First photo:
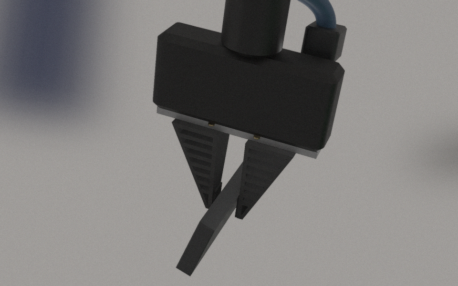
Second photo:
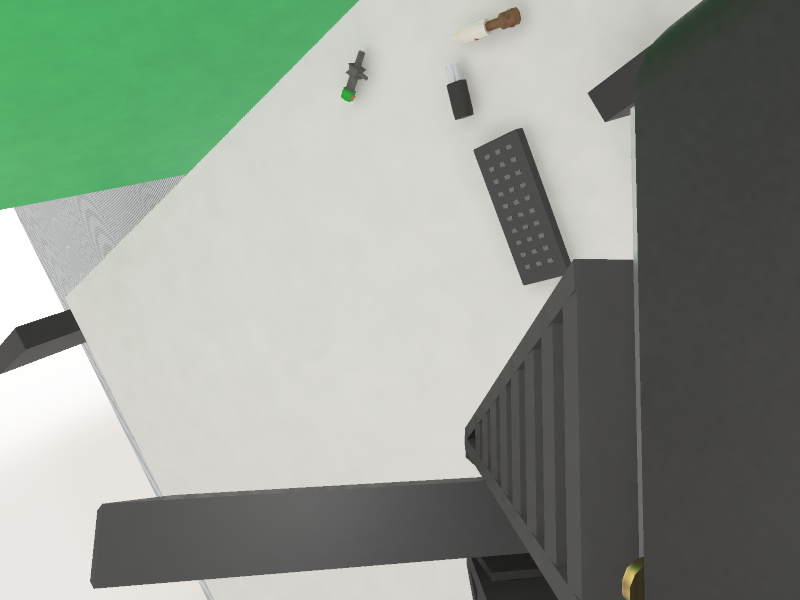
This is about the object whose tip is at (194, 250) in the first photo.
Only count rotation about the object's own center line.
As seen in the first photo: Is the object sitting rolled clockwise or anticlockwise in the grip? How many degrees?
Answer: 16° clockwise
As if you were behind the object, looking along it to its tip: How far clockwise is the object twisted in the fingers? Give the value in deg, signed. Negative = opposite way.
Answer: -16
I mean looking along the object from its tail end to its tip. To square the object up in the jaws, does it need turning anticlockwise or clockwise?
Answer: Clockwise
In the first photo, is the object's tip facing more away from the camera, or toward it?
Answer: Toward
